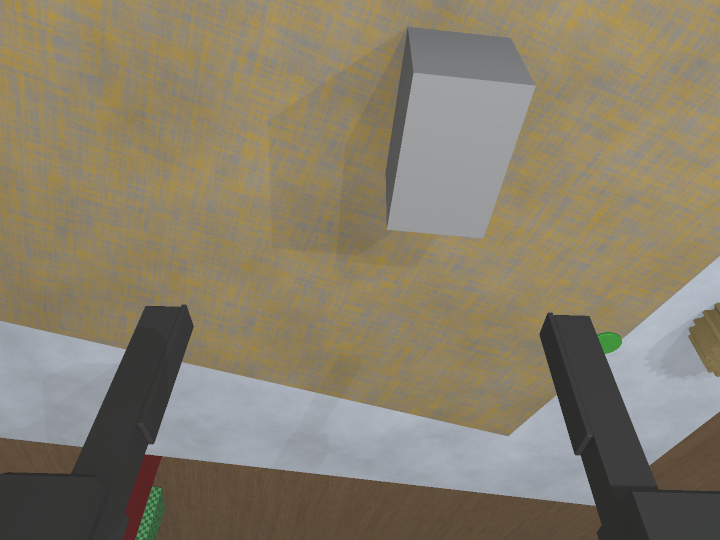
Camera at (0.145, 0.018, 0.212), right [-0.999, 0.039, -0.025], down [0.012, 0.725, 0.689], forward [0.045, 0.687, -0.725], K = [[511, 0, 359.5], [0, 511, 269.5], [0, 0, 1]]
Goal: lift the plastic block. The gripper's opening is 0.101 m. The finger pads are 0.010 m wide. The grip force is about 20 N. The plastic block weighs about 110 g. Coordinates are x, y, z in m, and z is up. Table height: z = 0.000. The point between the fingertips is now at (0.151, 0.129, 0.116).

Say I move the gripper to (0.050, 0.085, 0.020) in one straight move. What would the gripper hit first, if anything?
The plastic block

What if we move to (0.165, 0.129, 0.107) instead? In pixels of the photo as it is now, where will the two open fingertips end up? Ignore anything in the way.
(151, 294) and (487, 301)
